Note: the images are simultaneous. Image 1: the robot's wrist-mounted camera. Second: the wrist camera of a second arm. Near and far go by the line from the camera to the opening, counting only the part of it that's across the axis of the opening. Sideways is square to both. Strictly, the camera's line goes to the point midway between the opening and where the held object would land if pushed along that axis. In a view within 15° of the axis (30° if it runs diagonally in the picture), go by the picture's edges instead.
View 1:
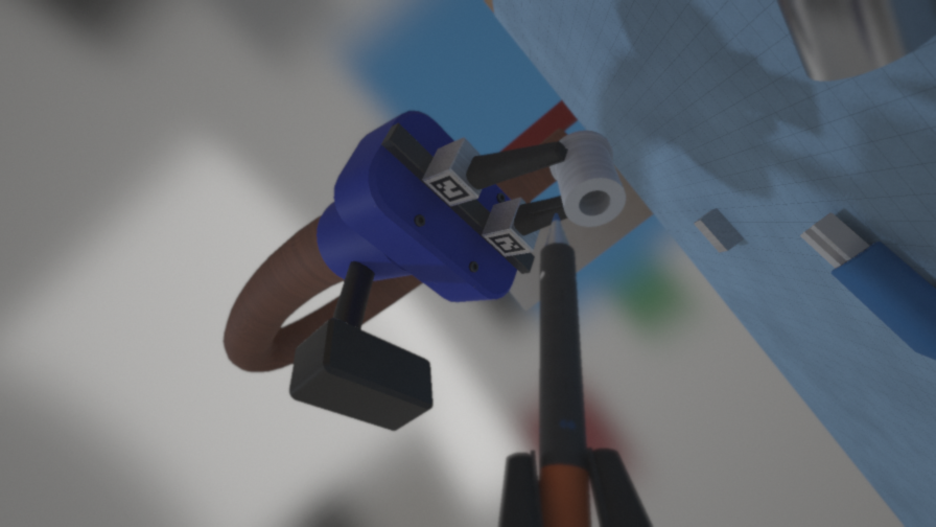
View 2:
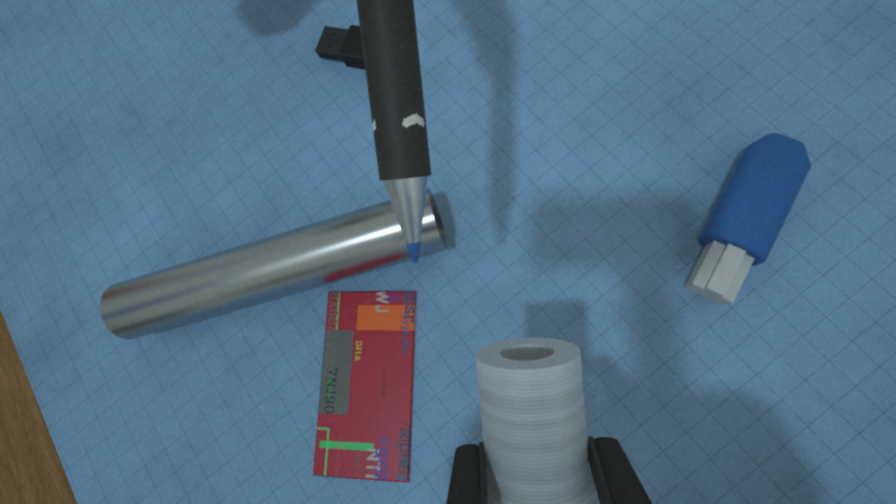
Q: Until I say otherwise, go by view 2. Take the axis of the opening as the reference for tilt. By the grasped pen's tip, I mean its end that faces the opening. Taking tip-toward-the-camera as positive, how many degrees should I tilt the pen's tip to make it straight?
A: 8 degrees
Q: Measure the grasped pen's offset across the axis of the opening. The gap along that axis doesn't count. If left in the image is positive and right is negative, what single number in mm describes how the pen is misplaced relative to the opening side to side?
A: +18.7 mm
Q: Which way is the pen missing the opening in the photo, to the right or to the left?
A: It's missing it to the left.
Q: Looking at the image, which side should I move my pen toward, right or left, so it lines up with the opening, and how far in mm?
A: Right, 18.7 mm
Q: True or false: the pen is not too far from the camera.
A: True
